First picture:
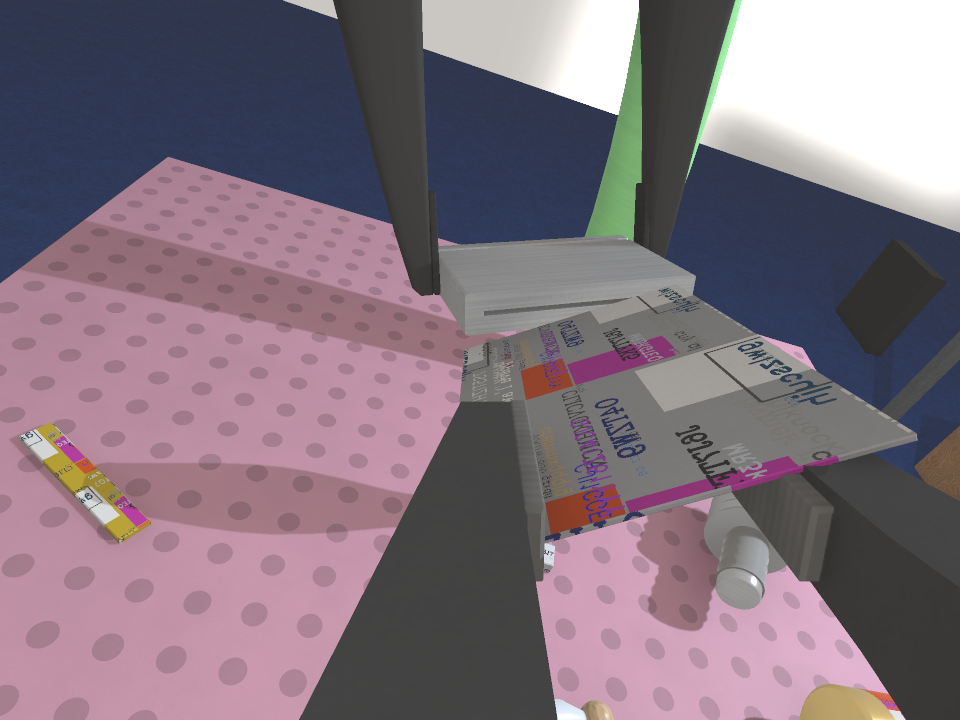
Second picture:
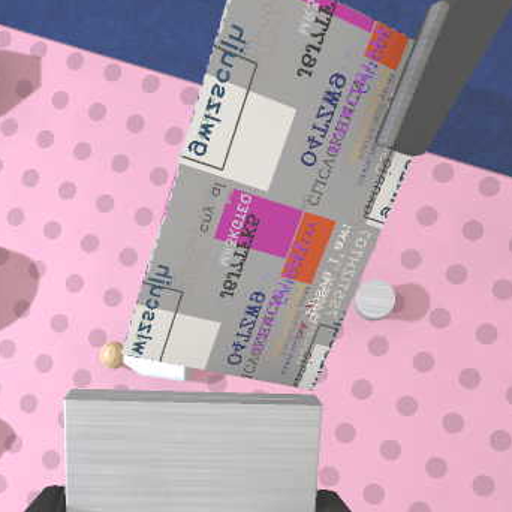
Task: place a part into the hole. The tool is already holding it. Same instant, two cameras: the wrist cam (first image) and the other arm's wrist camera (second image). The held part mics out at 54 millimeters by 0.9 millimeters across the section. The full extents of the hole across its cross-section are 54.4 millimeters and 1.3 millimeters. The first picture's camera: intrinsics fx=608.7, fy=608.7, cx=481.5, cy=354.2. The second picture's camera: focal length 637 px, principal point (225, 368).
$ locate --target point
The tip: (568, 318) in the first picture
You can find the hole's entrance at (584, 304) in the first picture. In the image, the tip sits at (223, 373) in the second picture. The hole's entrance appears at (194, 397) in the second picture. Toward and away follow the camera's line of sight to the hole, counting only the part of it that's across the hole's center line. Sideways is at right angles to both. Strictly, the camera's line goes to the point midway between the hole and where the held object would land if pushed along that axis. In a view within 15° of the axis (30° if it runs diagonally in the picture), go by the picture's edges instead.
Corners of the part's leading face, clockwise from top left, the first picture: (469, 347), (670, 285), (670, 289), (470, 351)
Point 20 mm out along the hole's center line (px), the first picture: (622, 335)
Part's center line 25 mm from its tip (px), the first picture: (585, 348)
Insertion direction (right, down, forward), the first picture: [-0.28, -0.43, 0.86]
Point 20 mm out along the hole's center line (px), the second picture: (196, 319)
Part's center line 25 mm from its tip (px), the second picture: (256, 282)
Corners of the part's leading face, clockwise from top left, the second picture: (126, 354), (307, 388), (308, 389), (127, 356)
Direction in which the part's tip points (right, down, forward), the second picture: [-0.32, 0.88, 0.34]
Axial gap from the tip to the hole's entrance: 6.2 mm
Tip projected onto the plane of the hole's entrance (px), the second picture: (222, 396)
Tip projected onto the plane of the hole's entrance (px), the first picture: (558, 309)
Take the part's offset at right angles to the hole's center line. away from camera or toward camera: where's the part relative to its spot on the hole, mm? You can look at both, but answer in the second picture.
away from camera, 1.0 mm
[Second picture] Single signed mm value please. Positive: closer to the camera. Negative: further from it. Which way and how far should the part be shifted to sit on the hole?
1.0
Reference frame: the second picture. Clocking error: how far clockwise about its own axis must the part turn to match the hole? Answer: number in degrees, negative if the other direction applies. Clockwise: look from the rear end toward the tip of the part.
+18
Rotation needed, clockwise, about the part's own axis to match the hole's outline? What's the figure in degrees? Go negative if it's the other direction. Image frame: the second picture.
+18
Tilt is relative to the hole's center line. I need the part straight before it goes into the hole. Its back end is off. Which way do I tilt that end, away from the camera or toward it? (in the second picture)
Away from the camera.
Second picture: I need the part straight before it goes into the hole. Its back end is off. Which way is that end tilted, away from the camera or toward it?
Toward the camera.
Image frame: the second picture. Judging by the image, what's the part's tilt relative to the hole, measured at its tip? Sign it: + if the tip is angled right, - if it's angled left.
-17°
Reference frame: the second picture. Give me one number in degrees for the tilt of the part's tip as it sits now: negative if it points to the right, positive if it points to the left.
+17°
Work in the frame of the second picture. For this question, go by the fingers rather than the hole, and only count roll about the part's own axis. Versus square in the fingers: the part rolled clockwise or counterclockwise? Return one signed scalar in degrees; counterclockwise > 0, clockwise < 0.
+18
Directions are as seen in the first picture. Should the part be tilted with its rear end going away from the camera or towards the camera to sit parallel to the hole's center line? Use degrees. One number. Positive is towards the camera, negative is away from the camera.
-19
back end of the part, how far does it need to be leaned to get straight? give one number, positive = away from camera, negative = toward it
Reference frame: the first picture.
+19°
